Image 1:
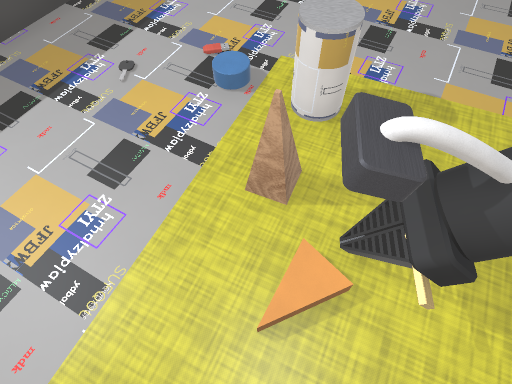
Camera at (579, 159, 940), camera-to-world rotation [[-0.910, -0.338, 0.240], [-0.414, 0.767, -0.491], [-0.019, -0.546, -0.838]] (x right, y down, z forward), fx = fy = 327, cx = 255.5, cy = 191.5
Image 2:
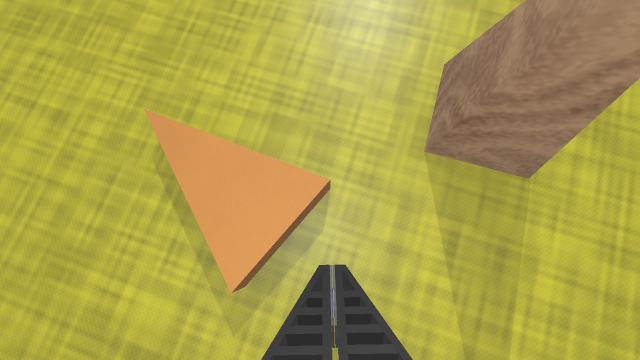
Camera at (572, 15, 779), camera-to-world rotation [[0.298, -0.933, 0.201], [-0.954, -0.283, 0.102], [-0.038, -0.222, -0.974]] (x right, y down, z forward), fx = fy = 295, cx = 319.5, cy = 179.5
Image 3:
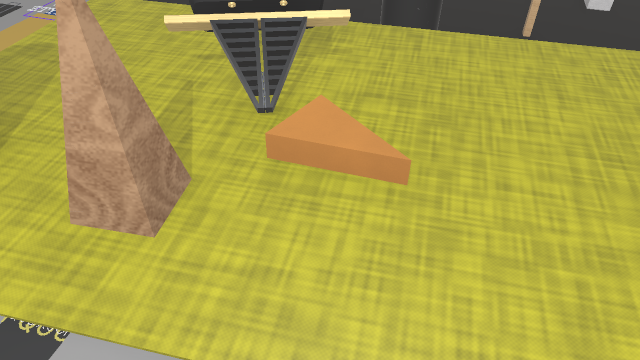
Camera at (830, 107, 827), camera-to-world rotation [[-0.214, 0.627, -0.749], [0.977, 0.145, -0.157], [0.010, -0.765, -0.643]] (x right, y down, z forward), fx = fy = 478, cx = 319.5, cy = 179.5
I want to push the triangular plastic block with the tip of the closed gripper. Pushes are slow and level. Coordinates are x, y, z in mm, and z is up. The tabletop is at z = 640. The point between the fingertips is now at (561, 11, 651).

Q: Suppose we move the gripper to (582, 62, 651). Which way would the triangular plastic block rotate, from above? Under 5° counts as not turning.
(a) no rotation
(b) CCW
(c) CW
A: a
